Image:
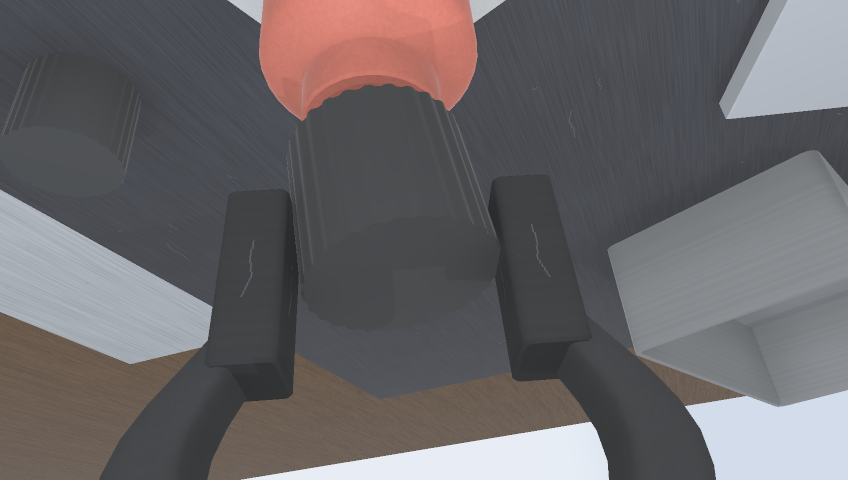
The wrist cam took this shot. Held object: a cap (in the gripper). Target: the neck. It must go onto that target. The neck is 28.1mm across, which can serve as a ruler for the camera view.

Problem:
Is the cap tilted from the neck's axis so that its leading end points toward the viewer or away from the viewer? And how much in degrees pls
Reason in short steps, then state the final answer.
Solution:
If it were straight, the cap would be seen about 50° from end-on
It's seen about 46° from end-on
Its rear end leans 50 - 46 = 4° toward the viewer, so its leading end points away from the viewer
So: away, 4°

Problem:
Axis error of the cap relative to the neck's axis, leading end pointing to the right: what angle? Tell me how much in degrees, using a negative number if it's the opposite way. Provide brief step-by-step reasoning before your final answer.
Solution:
Leading end at [375, 153]
20 mm back along its center line: [393, 235]
If it were straight, that would be at [379, 242]
The difference has a component of 14.6 px to the right
At about 5.73 px/mm, that's 14.6 / 5.73 = 2.5 mm
Its rear end leans asin(2.5 / 20) = 7° that way, so its leading end points to the left
So: -7

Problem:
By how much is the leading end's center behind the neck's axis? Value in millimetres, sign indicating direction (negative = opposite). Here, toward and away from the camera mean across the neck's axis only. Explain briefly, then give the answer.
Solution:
Leading end at [375, 153], neck at [373, 126]
Gap along the axis ≈ 7.1 mm
Pushed straight on, it lands at [374, 126]
Its miss has a component of 0.2 px away from the viewer
Scale that way ≈ 3.43 px/mm
Offset = 0.2 / 3.43 = 0.1 mm
So: 0.1

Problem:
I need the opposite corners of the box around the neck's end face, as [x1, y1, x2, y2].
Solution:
[304, 75, 440, 168]

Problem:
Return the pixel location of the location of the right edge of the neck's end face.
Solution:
[440, 123]

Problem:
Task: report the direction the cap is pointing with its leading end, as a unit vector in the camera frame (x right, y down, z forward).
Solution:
[-0.21, -0.79, 0.58]

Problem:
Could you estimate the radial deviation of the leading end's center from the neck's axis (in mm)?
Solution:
0.2 mm
